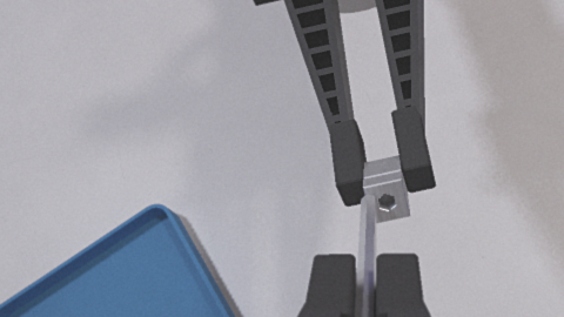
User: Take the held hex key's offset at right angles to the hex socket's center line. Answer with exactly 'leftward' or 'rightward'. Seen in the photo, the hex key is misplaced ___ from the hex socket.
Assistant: leftward
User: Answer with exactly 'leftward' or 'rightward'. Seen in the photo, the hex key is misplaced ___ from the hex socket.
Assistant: leftward
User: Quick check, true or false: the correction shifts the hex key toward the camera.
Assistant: False
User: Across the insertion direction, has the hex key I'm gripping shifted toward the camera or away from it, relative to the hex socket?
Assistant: It has shifted toward the camera.
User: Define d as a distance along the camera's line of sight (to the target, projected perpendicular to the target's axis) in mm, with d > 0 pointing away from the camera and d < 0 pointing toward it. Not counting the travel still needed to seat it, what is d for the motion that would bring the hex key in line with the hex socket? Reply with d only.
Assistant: 1
